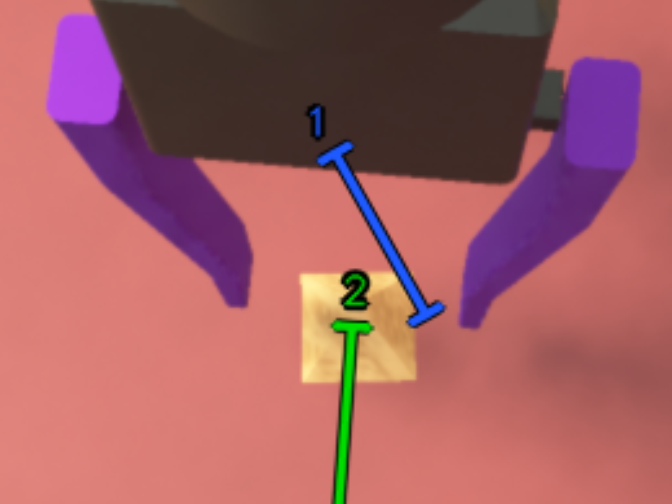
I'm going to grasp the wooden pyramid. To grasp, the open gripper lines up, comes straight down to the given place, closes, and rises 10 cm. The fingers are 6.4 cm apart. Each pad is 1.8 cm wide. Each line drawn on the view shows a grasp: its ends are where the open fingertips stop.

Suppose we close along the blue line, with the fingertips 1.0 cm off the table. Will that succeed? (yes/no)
no
